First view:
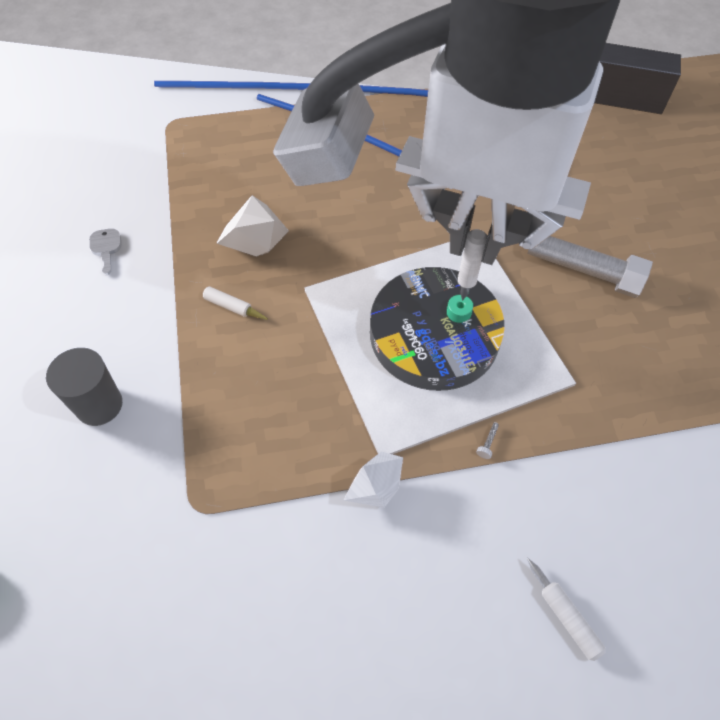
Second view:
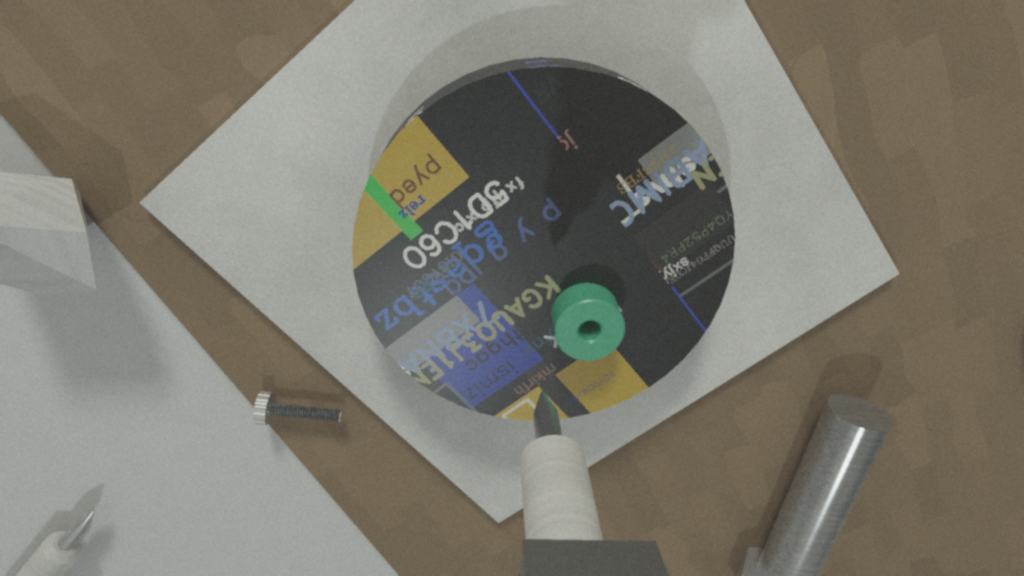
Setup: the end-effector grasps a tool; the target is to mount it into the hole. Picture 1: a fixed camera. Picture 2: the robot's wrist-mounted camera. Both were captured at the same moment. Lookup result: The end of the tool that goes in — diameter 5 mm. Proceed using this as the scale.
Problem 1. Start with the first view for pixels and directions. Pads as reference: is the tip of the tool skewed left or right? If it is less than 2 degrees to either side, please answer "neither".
neither
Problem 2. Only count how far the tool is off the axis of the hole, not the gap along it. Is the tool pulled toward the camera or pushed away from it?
pulled
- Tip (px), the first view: (462,300)
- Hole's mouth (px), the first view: (460,304)
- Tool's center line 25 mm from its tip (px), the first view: (468,275)
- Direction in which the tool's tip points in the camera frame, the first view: [-0.01, 0.51, 0.86]
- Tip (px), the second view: (542,392)
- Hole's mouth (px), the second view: (590,331)
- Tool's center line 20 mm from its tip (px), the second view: (552,459)
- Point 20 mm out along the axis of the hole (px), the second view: (604,379)
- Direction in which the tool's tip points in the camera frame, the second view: [-0.04, -0.44, 0.90]
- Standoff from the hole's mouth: 23.1 mm
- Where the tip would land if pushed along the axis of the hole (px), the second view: (534,335)
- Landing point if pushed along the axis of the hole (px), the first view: (457,320)
